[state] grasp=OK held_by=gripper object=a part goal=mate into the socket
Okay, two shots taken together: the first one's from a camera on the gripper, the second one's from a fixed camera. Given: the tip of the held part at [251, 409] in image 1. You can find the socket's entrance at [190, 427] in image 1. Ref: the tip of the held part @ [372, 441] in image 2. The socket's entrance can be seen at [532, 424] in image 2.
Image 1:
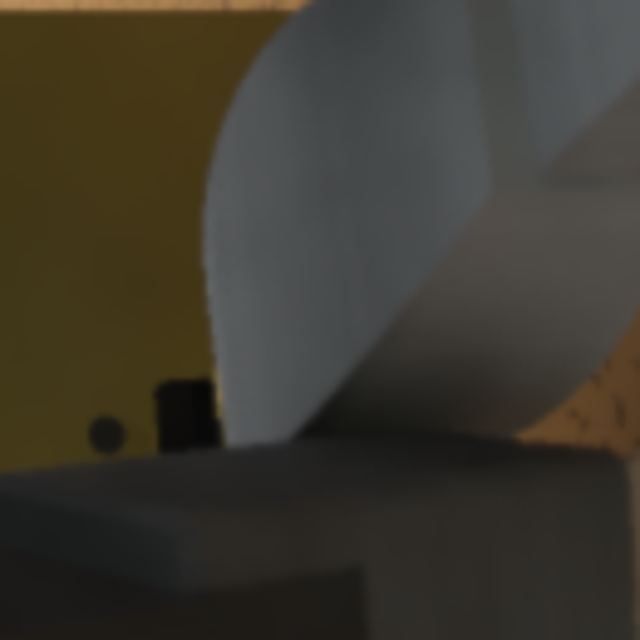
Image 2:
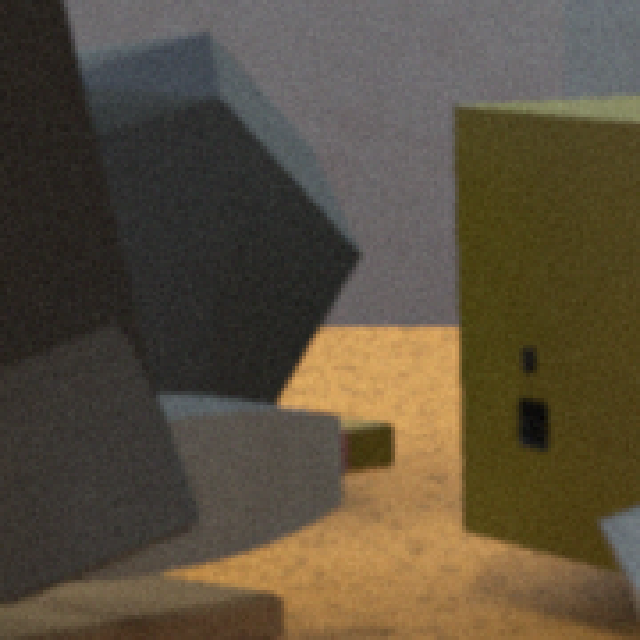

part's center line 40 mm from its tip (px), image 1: [583, 40]
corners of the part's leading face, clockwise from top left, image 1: [211, 362], [277, 359], [291, 456], [225, 460]
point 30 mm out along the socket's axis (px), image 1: [376, 439]
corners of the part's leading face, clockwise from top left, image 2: [350, 415], [395, 421], [395, 468], [350, 461]
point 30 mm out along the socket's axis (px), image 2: [123, 467]
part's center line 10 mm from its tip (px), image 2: [256, 460]
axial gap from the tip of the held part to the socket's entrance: 12.7 mm
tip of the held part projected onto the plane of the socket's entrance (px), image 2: [539, 424]
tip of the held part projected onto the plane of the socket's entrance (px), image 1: [186, 407]

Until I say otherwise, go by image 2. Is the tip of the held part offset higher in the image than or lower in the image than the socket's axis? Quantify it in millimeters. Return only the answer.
lower, 0.1 mm

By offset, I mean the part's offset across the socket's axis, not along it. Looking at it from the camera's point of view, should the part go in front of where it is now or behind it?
behind

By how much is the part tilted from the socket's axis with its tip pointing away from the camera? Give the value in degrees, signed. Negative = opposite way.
16

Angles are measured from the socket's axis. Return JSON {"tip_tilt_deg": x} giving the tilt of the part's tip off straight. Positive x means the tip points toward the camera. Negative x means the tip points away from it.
{"tip_tilt_deg": -16}

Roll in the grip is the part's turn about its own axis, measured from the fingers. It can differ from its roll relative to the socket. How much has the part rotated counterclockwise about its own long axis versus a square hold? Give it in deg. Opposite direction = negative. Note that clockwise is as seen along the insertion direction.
0

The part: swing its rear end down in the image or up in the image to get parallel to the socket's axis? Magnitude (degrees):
up, 2°

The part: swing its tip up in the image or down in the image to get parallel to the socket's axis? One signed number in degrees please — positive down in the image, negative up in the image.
2

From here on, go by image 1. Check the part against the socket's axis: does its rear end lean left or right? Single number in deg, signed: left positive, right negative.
2

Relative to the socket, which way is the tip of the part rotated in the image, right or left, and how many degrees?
Right, 2 degrees
